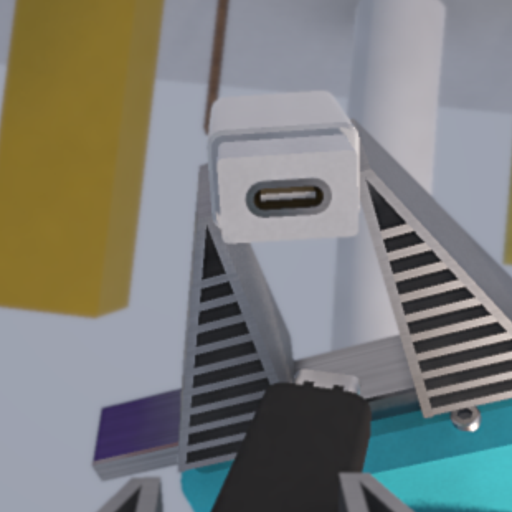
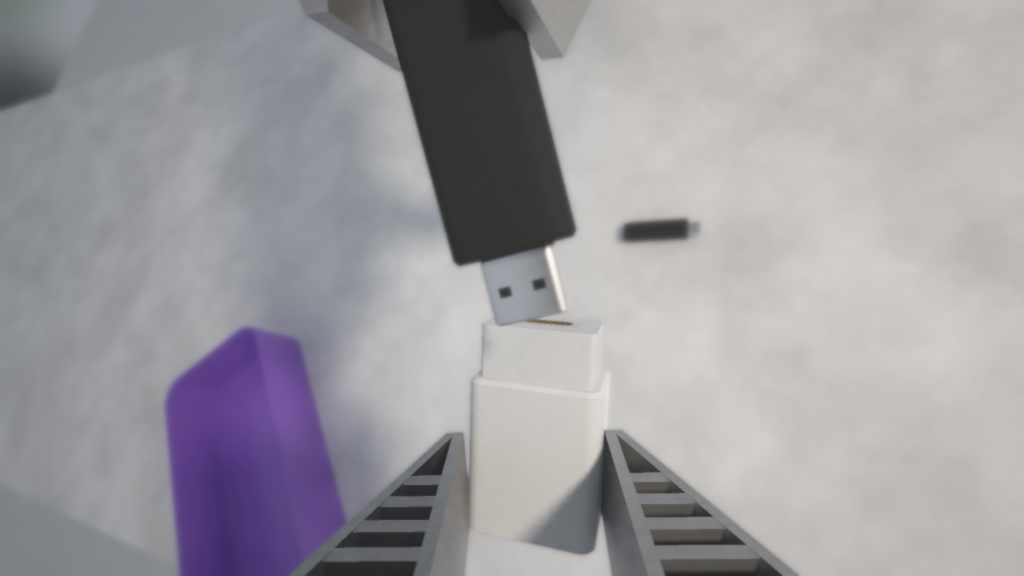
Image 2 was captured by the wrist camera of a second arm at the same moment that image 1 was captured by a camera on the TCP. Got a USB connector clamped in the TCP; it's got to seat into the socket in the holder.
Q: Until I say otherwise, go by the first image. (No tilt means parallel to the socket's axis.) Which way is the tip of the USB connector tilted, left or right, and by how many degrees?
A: Right, 16.9 degrees
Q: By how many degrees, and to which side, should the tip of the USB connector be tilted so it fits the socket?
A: 16.9° to the left
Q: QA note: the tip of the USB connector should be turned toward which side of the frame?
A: Left
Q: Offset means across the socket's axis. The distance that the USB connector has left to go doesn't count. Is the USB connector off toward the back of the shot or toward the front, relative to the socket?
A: Toward the back
